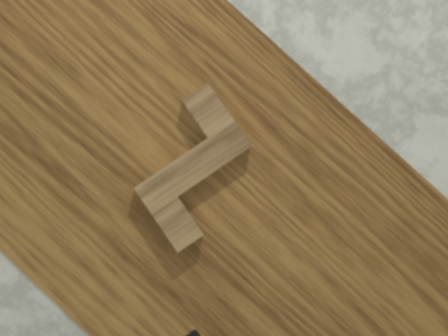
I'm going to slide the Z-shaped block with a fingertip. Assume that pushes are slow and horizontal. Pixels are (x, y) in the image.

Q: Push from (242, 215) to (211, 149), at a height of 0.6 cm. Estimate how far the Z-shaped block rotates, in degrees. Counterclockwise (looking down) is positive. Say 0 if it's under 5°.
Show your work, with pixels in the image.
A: In the image, it goes mostly up.
The center of mass is at (192, 167).
The push's line passes right of the center of mass.
Pushing up, right of the center of mass, turns it counterclockwise.
Answer: 15
